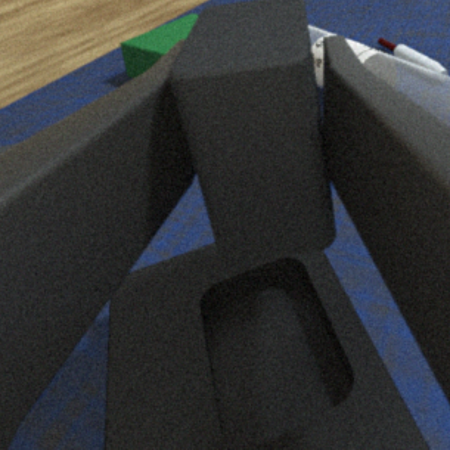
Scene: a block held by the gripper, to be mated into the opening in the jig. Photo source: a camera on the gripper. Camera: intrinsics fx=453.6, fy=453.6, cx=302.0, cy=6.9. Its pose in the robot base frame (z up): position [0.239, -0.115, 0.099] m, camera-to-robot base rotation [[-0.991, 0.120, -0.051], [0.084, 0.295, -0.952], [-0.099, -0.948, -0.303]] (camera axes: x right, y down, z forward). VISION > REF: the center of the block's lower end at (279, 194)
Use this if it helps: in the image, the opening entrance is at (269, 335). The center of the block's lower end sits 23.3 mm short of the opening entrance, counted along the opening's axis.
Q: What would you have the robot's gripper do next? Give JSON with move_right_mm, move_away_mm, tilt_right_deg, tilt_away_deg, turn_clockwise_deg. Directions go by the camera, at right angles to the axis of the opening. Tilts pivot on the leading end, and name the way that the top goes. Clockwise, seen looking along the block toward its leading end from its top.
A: {"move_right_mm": -6.2, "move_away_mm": -11.4, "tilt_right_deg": 3, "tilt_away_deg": 2, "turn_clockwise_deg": -20}
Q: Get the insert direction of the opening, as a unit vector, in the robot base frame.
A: [0.00, 0.00, -1.00]
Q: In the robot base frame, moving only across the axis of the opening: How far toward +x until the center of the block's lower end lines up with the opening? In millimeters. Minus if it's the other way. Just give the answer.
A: 5
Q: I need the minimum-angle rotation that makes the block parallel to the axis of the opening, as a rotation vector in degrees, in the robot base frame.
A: [3, -3, 0]
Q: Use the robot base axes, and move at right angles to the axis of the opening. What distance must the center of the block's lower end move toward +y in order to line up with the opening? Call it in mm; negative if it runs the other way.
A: 12
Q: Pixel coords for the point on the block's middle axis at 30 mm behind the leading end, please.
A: (253, 69)
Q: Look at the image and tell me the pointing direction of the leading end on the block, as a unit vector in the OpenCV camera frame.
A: [0.14, 0.93, 0.35]
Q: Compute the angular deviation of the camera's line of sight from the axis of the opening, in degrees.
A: 37 deg
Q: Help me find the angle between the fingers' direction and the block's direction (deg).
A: 85 deg
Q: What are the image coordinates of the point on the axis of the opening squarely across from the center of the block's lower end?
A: (254, 243)
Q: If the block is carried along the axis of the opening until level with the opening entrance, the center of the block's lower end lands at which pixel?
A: (290, 279)
